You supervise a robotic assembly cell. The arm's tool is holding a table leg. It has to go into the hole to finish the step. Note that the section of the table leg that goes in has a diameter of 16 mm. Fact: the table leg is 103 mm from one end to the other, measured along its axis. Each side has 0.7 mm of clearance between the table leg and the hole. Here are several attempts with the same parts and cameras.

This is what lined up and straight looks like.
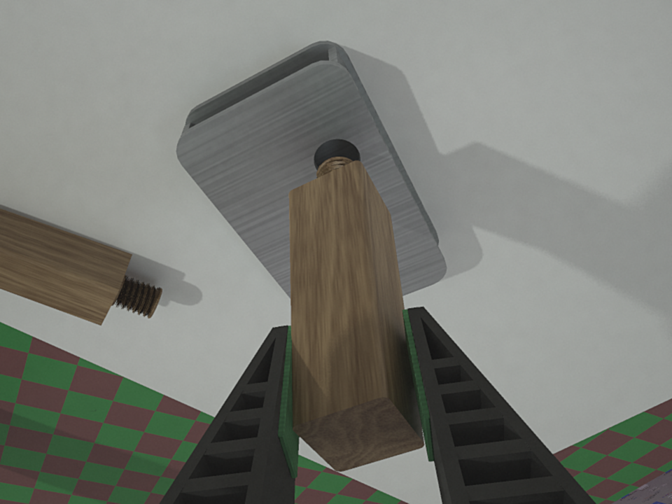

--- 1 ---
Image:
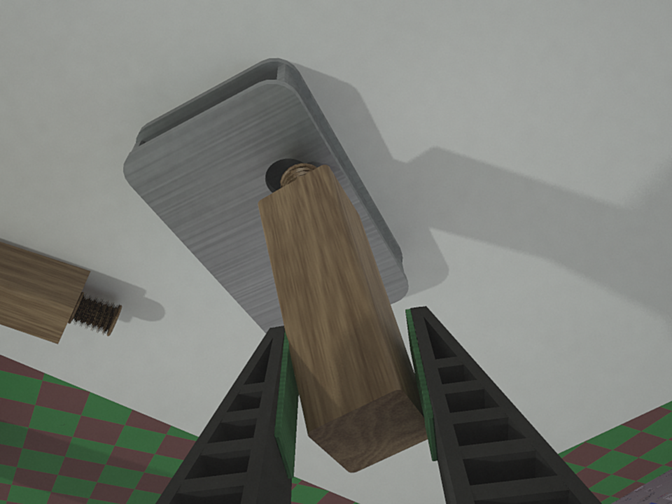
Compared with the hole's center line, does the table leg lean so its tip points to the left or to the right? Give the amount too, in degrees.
8.7° left
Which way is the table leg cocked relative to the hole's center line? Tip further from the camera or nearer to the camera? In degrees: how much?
2.1° further

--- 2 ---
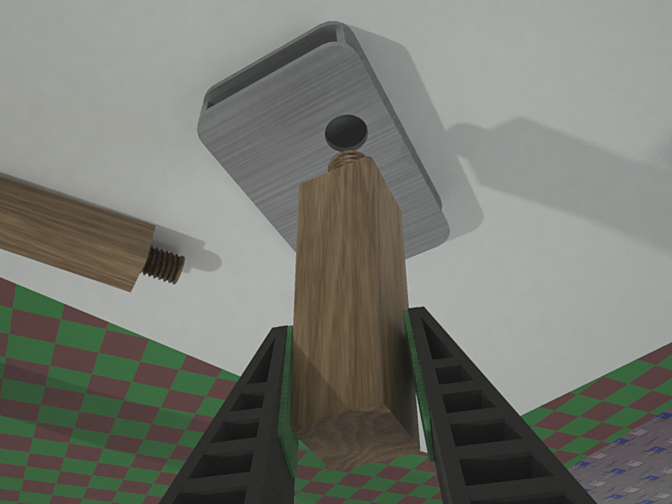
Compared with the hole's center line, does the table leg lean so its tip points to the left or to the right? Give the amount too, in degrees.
3.2° right
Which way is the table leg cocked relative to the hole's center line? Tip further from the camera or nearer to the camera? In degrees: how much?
2.5° further

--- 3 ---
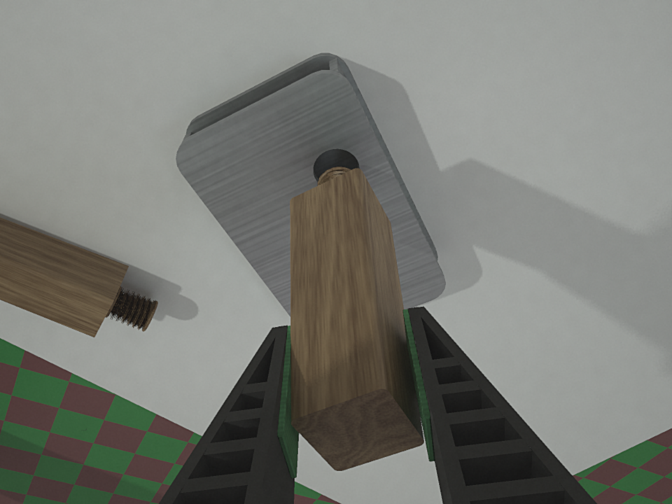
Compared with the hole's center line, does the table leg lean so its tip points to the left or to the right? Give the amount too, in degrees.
0.2° left
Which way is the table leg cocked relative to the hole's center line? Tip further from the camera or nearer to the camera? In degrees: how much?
0.1° nearer

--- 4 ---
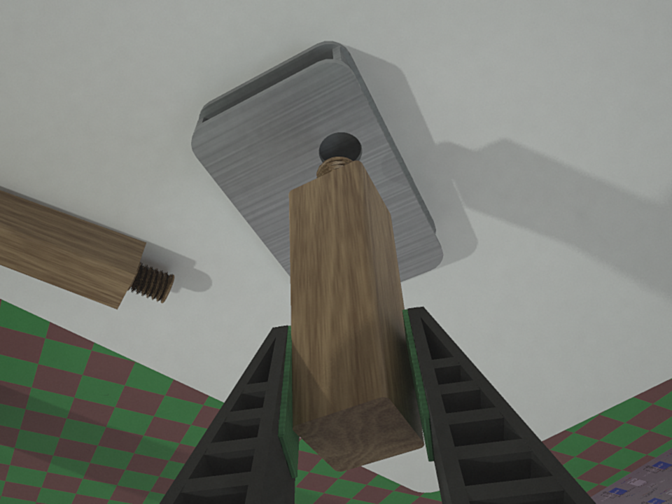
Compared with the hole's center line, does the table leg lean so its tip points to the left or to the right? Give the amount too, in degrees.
0.0°
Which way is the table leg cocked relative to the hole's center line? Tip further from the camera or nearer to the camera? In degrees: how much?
0.0°

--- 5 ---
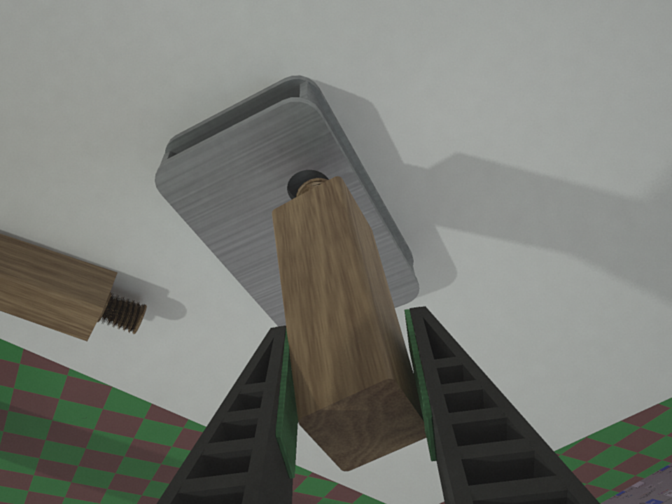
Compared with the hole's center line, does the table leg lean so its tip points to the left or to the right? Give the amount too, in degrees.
5.1° left
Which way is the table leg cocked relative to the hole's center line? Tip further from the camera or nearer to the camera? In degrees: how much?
7.1° further

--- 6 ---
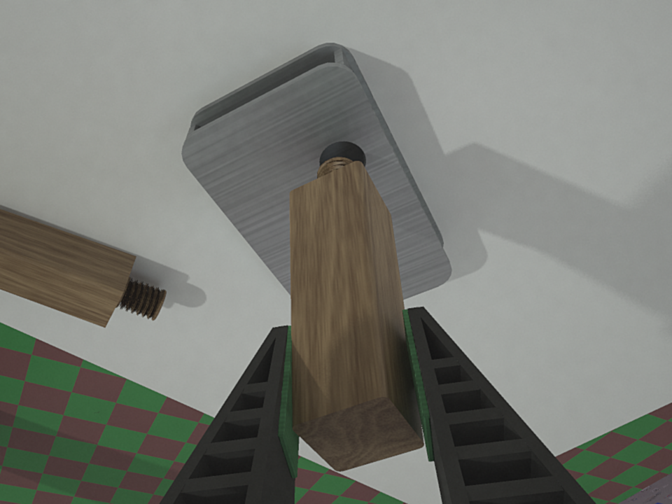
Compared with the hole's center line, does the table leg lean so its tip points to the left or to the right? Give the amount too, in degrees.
0.1° right
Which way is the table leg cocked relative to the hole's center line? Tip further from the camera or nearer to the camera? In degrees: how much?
0.1° further

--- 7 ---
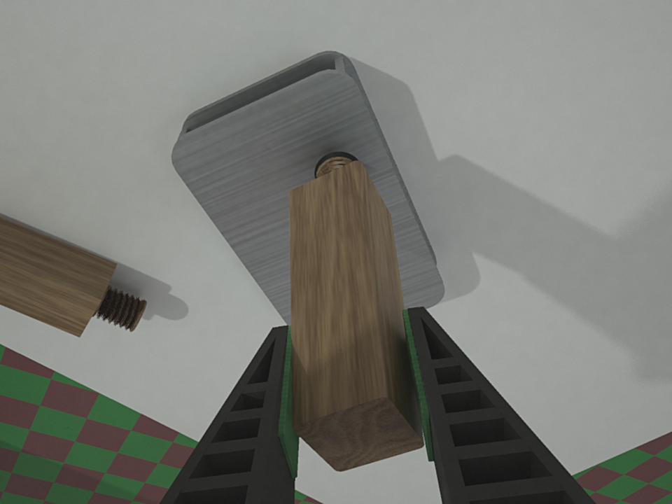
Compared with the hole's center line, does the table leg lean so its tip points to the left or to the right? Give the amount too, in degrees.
0.0°
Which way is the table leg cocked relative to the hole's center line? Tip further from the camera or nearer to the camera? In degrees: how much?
2.4° nearer
